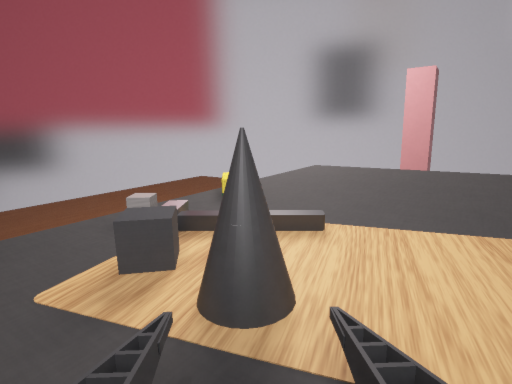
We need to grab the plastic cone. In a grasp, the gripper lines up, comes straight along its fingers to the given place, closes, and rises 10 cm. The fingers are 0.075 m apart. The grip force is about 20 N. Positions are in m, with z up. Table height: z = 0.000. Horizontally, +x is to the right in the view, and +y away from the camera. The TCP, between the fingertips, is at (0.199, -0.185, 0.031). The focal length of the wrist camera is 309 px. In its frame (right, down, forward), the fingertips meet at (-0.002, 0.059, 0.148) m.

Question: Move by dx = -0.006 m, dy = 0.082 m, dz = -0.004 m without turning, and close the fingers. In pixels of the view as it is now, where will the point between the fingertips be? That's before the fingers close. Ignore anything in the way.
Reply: (245, 255)

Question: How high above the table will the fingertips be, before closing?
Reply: 0.027 m

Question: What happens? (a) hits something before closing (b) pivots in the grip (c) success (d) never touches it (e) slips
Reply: c

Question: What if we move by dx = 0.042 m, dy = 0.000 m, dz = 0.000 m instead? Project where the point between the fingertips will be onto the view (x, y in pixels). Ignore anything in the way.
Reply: (339, 312)

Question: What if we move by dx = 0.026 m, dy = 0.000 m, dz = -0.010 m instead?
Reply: (305, 331)
